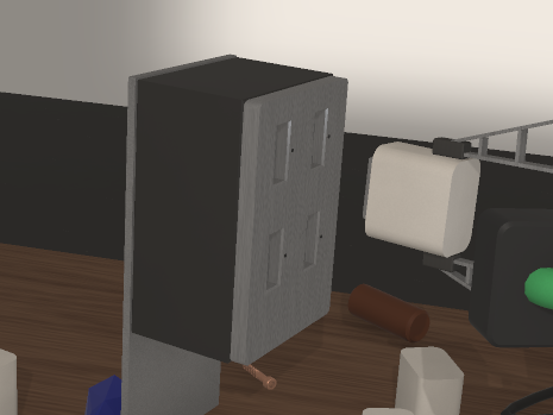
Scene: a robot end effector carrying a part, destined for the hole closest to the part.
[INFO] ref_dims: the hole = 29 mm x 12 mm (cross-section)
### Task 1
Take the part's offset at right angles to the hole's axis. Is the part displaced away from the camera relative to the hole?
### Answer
No
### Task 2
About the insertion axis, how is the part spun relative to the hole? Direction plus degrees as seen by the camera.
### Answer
CW 4°
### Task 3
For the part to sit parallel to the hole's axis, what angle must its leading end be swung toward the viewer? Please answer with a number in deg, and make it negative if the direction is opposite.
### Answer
6
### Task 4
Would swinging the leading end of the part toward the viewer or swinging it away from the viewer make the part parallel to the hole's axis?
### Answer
Toward
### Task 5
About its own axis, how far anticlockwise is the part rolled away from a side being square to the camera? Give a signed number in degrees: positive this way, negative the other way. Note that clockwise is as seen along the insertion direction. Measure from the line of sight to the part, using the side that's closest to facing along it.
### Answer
15
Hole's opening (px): (282, 154)
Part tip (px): (372, 185)
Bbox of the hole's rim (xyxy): [273, 122, 290, 185]
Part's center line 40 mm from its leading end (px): (449, 204)
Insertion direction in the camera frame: [-0.86, -0.21, 0.46]
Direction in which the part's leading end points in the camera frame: [-0.81, -0.22, 0.55]
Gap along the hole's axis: 50 mm
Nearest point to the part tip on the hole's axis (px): (376, 174)
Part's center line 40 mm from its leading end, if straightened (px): (453, 203)
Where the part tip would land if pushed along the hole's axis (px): (277, 165)
